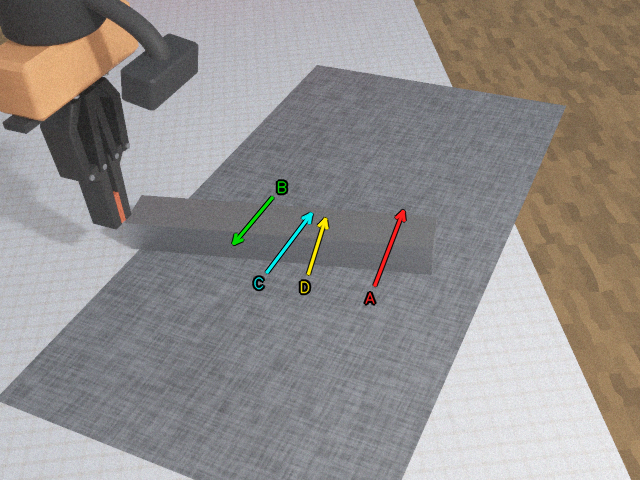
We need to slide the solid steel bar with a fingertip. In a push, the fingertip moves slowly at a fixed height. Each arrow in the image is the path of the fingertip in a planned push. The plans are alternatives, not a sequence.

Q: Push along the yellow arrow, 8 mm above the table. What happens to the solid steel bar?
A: It slides, and turns counterclockwise by about 25° (seen from above).

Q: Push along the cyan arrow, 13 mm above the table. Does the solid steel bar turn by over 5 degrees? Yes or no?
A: Yes
